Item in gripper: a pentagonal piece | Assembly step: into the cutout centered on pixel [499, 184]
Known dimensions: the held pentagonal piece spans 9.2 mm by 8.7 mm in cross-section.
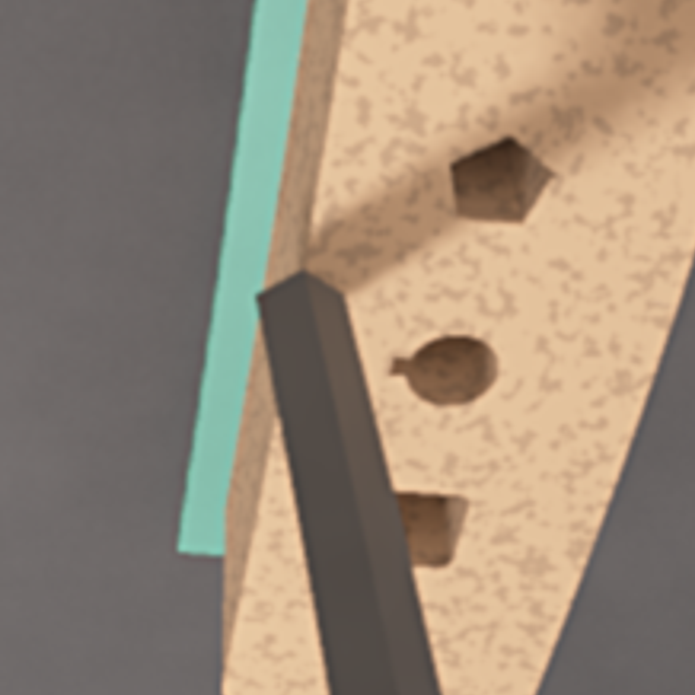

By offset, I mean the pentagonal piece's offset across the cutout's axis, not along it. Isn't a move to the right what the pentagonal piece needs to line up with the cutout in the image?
Yes

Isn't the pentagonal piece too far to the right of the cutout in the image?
No

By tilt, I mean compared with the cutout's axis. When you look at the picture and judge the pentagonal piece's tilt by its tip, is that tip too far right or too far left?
The tip is too far left.

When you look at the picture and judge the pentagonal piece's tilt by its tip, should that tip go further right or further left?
The tip should go further right.

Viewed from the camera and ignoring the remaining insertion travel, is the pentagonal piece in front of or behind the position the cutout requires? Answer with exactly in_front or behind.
behind

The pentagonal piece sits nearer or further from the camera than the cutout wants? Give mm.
Further, 8.8 mm.

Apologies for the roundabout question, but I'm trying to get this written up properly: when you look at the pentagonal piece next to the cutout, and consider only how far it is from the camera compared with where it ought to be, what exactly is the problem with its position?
It's too far from the camera
